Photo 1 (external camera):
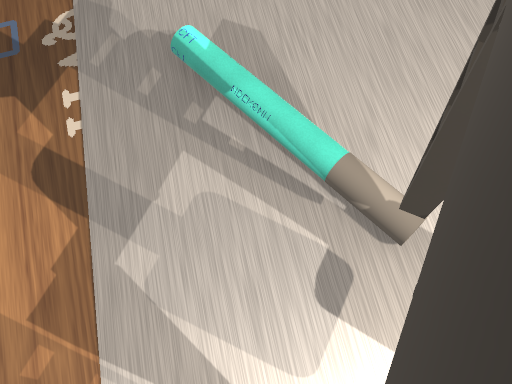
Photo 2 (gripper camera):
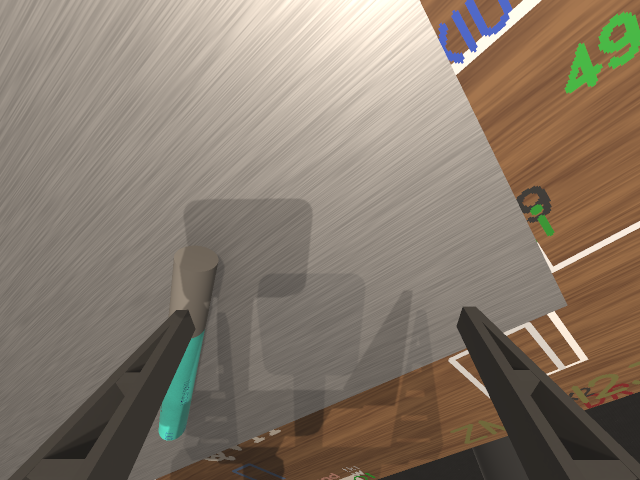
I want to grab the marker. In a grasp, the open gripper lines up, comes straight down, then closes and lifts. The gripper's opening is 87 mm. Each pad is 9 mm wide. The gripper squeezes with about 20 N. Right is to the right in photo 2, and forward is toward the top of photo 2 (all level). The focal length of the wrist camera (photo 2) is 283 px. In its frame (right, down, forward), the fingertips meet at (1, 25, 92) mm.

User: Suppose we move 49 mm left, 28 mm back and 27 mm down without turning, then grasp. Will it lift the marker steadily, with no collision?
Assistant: Yes.
